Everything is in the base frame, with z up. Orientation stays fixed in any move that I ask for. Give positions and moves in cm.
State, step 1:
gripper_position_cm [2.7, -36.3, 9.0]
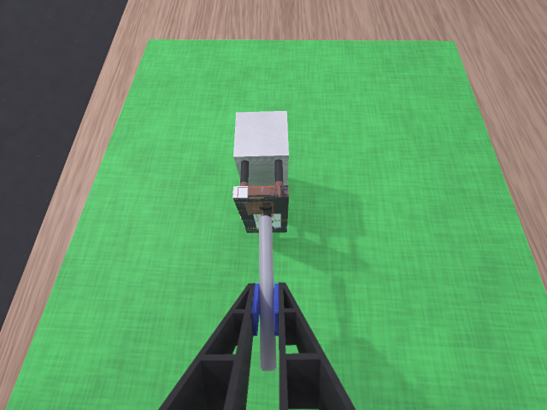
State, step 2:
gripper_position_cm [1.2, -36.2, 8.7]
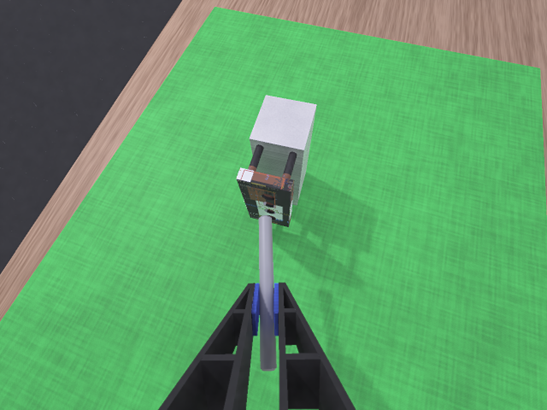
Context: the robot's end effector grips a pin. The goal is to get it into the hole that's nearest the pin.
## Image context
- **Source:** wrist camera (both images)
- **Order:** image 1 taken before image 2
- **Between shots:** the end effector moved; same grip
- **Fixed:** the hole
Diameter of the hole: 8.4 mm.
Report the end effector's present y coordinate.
-36.2 cm

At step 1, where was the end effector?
[2.7, -36.3, 9.0]

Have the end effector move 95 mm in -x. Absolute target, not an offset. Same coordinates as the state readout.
[-8.3, -36.2, 8.7]
